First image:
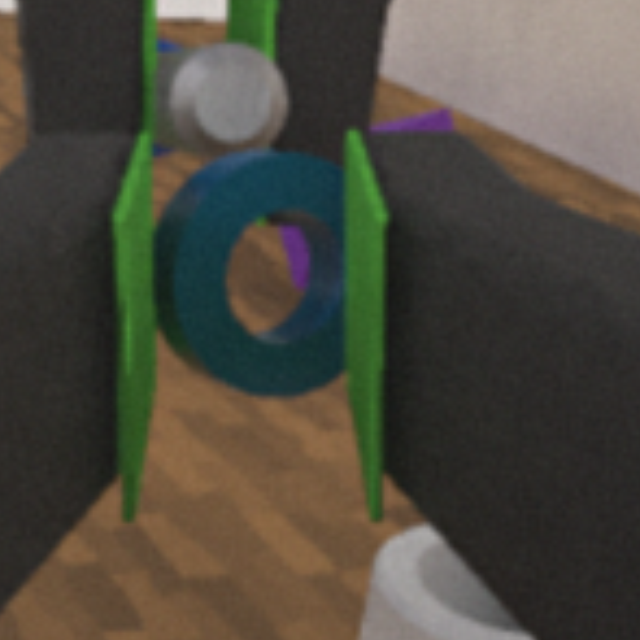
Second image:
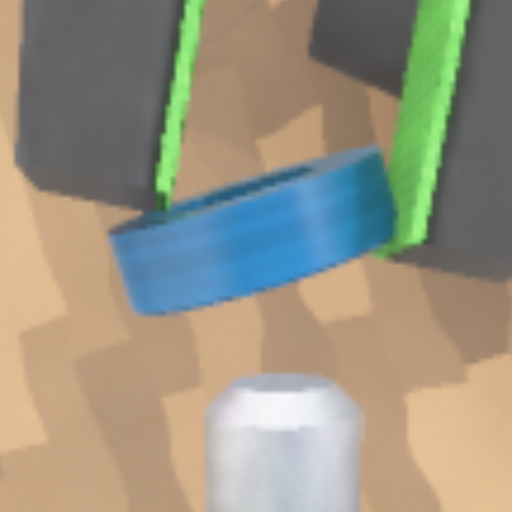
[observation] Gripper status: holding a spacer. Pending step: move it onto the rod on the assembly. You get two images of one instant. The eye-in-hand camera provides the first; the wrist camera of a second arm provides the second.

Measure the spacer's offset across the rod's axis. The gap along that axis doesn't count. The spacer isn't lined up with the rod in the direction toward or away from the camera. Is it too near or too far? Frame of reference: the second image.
Too far
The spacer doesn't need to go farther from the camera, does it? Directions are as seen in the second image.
No, it doesn't.
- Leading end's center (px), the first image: (253, 269)
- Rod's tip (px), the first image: (233, 102)
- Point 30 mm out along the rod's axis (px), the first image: (330, 108)
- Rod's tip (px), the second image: (282, 382)
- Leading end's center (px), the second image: (266, 271)
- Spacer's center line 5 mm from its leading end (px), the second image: (243, 192)
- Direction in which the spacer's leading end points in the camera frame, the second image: [0.28, 0.90, 0.33]
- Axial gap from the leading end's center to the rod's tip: 0.0047 m
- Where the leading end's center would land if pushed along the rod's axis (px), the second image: (267, 347)
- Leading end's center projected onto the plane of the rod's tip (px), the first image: (240, 262)
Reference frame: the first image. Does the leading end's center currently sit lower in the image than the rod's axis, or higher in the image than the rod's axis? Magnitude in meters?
Lower, 0.0124 m
